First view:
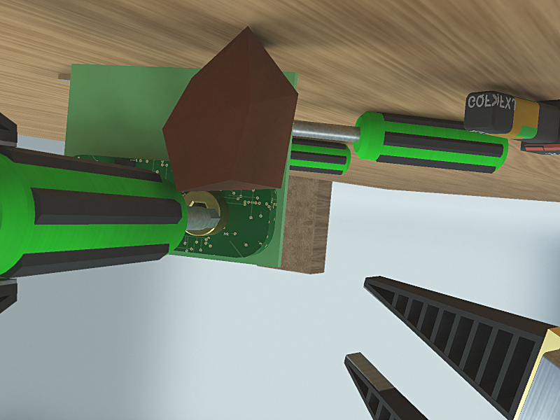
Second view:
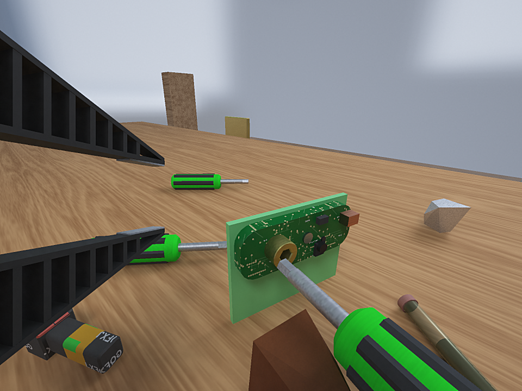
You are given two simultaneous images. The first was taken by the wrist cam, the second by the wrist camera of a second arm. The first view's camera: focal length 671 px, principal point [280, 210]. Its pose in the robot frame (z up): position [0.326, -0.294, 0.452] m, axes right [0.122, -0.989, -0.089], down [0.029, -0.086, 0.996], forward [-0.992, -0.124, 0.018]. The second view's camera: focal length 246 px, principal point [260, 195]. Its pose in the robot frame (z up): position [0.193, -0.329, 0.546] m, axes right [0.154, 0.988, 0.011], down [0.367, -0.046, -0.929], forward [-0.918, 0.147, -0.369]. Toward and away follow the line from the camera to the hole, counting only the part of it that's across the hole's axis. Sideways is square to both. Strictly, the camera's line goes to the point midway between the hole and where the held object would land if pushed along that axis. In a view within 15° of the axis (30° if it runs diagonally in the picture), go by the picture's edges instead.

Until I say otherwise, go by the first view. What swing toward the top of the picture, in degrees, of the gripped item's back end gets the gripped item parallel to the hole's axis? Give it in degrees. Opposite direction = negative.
-1
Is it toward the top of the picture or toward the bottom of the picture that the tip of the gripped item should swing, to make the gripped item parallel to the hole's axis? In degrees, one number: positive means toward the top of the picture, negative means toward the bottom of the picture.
1
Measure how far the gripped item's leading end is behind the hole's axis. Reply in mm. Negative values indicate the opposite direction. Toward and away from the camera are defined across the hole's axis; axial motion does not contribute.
-7.4
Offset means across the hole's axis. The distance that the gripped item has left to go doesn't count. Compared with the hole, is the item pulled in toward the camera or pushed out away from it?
Pulled in
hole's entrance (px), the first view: [198, 212]
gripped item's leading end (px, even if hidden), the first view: [210, 218]
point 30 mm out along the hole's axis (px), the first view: [162, 212]
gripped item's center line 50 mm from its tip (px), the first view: [147, 217]
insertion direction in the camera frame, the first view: [0.26, 0.01, 0.96]
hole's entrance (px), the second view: [286, 255]
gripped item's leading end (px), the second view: [282, 264]
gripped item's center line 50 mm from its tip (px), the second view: [358, 335]
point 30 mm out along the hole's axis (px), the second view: [323, 287]
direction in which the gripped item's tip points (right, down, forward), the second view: [-0.52, -0.33, 0.79]
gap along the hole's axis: 6.5 mm
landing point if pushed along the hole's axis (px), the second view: [275, 257]
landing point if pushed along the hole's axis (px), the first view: [216, 218]
